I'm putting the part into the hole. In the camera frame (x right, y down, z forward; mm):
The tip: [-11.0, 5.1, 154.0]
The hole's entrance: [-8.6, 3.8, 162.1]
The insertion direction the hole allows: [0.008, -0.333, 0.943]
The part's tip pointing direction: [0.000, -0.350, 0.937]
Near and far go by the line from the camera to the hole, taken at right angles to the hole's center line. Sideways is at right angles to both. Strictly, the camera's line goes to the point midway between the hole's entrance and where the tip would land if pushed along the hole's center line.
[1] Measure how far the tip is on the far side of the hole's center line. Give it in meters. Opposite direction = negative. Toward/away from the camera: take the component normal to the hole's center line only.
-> -0.001
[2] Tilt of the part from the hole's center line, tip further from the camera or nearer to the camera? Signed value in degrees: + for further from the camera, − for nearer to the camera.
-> -1
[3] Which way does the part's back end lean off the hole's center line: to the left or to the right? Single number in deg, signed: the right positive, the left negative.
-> 1
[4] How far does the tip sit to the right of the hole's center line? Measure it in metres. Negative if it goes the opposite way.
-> -0.003
